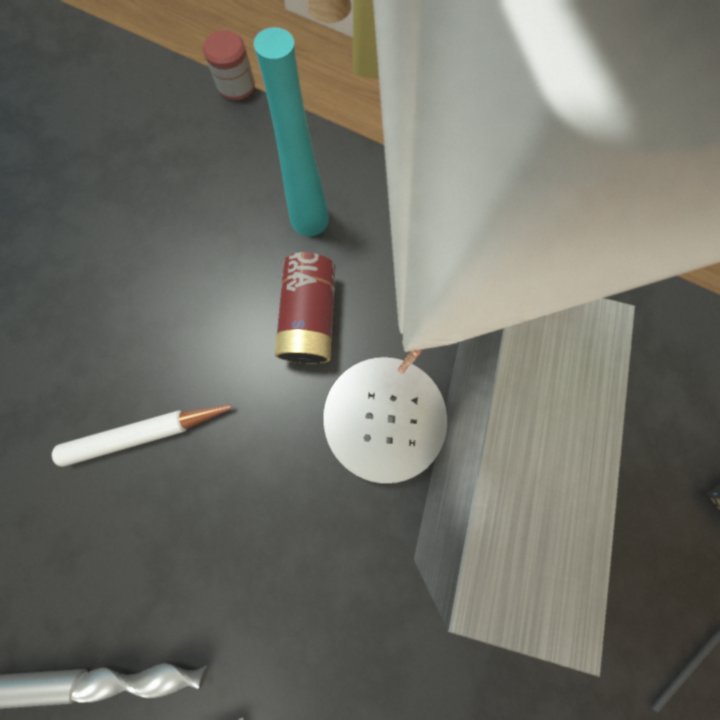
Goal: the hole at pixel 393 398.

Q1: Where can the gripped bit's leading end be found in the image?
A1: (401, 370)

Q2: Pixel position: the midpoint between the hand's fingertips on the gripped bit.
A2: (423, 335)

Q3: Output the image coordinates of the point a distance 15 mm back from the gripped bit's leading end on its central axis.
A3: (410, 358)

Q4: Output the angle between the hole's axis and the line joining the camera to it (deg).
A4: 9

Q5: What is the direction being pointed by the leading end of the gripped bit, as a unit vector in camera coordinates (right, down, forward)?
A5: [-0.13, 0.36, 0.93]

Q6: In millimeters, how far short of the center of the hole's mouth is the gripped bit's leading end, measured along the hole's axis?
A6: Can't tell exactly from nearly end-on: about 38 to 59 mm. A side view would help.

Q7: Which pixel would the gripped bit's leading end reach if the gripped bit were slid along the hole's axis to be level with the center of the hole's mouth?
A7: (390, 383)

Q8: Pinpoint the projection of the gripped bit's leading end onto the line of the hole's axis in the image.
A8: (404, 389)

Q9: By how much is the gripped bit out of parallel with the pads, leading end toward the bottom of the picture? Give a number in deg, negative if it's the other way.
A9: 3

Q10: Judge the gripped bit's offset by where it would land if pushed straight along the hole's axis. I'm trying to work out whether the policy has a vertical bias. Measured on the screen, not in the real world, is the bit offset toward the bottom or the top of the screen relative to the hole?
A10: Top

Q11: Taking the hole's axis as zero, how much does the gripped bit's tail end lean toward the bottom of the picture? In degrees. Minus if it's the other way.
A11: -9

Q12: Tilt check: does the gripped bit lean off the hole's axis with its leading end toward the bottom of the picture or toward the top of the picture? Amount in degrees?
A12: 9° down
